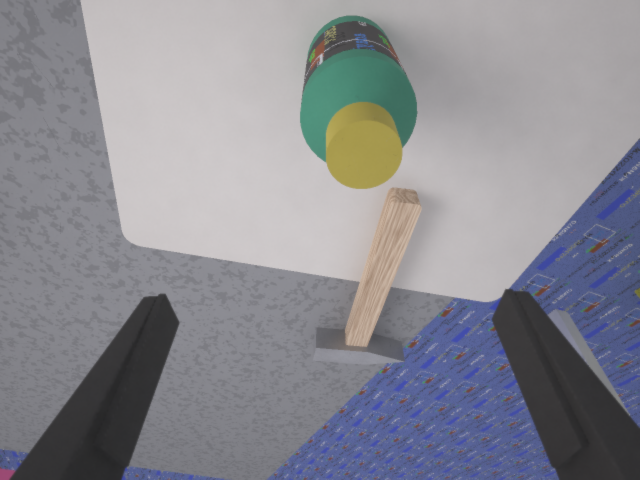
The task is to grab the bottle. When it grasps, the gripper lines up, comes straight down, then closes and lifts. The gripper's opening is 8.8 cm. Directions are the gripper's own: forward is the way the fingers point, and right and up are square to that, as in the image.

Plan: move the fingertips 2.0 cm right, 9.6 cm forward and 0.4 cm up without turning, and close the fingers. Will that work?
Yes.
